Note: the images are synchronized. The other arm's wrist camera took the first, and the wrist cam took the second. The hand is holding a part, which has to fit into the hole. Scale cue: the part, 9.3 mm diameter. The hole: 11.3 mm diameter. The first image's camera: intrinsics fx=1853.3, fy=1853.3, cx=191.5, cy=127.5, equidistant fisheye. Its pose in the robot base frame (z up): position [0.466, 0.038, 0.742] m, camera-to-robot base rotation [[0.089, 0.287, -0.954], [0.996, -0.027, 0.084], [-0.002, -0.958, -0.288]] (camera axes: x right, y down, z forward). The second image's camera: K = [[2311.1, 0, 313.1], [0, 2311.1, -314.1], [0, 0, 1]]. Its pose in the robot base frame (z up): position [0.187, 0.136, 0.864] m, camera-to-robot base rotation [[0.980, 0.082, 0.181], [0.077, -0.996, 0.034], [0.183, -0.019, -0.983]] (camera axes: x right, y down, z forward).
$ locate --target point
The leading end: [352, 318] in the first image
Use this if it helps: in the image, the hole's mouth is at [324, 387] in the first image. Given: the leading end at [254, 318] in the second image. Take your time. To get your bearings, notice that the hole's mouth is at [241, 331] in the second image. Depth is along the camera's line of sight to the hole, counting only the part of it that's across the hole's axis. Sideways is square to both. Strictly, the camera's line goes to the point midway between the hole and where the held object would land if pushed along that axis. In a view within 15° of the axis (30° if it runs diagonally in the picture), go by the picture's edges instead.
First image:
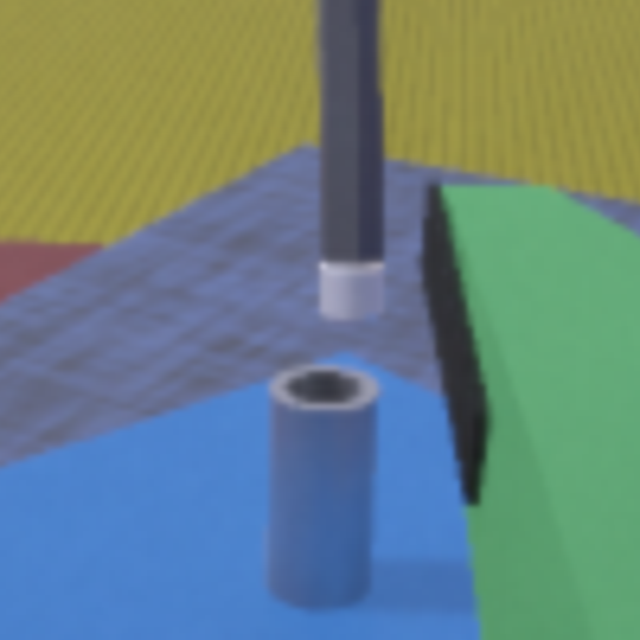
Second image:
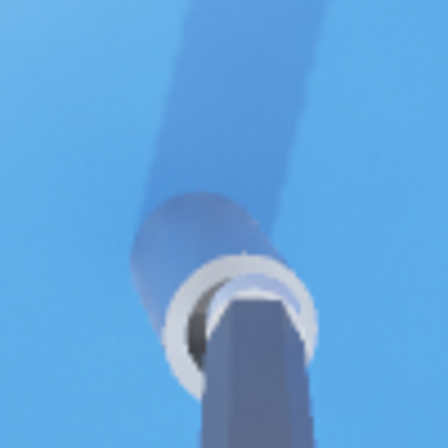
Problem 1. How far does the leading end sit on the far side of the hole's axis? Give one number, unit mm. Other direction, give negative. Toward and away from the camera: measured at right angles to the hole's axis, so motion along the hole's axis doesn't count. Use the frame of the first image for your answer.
1.2
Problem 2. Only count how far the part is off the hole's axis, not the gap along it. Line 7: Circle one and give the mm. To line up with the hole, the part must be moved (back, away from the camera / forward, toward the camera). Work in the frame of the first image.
Forward, toward the camera, 1.2 mm
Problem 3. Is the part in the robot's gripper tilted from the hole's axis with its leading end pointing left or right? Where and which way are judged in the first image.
right
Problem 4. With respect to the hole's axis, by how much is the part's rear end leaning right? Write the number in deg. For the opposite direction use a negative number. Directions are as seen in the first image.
-2
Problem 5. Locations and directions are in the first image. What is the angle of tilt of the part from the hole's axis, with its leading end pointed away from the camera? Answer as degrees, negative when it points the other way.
-9
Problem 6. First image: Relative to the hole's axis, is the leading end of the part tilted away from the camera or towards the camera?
towards
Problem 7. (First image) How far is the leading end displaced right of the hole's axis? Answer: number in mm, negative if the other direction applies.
3.7
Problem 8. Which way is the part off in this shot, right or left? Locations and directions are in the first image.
It's off to the right.
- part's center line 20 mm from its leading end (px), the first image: [351, 178]
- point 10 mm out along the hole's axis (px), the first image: [326, 323]
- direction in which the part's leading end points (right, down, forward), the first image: [0.02, 0.99, 0.14]
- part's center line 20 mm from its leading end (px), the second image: [256, 375]
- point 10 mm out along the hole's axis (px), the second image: [256, 358]
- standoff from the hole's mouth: 10.4 mm
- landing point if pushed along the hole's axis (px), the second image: [238, 293]
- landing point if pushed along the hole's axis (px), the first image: [350, 384]
